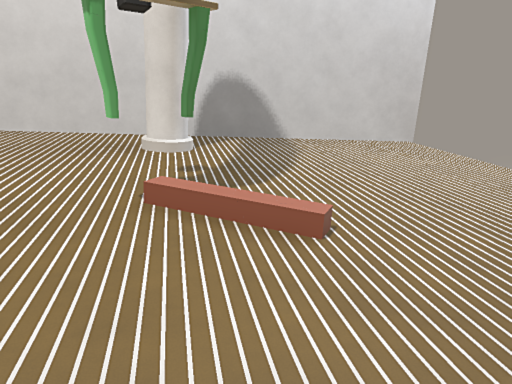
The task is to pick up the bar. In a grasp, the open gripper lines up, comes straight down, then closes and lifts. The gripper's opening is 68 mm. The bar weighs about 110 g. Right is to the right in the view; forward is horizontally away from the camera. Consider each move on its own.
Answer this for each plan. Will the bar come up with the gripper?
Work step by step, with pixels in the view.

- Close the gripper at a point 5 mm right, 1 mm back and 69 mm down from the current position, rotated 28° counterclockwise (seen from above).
Open fingertips: [134, 193] and [177, 179]
Their height above the table: 15 mm
Way in: clear.
The fingers overlap it by 7 mm from their tips.
Width at the pads: 28 mm
Once gripped, the pads press on it head-on.
Weight: about 110 g
Center of mass: [232, 203], 86 mm horizontally from the middle of where it's gripped
The pads can hold that.
Answer: Yes.

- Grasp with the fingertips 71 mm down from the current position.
Open fingertips: [119, 191] and [183, 184]
Their height above the table: 12 mm
Way in: clear.
The fingers overlap it by 10 mm from their tips.
They meet a corner or a slope.
That's too steep for friction to hold.
Answer: No.

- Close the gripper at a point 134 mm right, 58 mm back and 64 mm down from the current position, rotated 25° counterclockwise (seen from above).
Open fingertips: [272, 215] and [302, 196]
Their height above the table: 19 mm
Way in: clear.
The fingers overlap it by 3 mm from their tips.
Width at the pads: 29 mm
Once gripped, the pads press on it about 5° from head-on.
Weight: about 110 g
Center of mass: [232, 203], 55 mm horizontally from the middle of where it's gripped
The pads can hold that.
Answer: Yes.

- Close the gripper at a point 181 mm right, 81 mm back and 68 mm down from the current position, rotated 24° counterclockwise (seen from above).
Open fingertips: [335, 232] and [357, 210]
Their height above the table: 15 mm
Way in: clear.
Between the pads: nothing. They close 8 mm to the side of it.
Answer: No.

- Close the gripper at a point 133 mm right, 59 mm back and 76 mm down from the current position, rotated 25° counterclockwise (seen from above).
Open fingertips: [270, 229] and [301, 209]
Their height above the table: 7 mm
Way in: clear.
The fingers overlap it by 15 mm from their tips.
Width at the pads: 29 mm
Once gripped, the pads press on it head-on.
Weight: about 110 g
Center of mass: [232, 203], 55 mm horizontally from the middle of where it's gripped
The pads can hold that.
Answer: Yes.

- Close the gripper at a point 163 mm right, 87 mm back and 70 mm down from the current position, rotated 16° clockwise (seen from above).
Open fingertips: [289, 227] and [360, 221]
Their height above the table: 13 mm
Way in: clear.
The fingers overlap it by 9 mm from their tips.
They meet a corner or a slope.
That's too steep for friction to hold.
Answer: No.

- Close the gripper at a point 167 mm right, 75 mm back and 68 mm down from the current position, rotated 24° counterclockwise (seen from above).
Open fingertips: [315, 229] and [341, 207]
Their height above the table: 15 mm
Way in: clear.
The fingers overlap it by 7 mm from their tips.
Width at the pads: 29 mm
Once gripped, the pads press on it head-on.
Weight: about 110 g
Center of mass: [232, 203], 89 mm horizontally from the middle of where it's gripped
The pads can hold that.
Answer: Yes.

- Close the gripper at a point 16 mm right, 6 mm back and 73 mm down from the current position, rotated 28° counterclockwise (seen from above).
Open fingertips: [144, 199] and [186, 184]
Their height above the table: 11 mm
Way in: clear.
The fingers overlap it by 11 mm from their tips.
Width at the pads: 28 mm
Once gripped, the pads press on it head-on.
Weight: about 110 g
Center of mass: [232, 203], 75 mm horizontally from the middle of where it's gripped
The pads can hold that.
Answer: Yes.
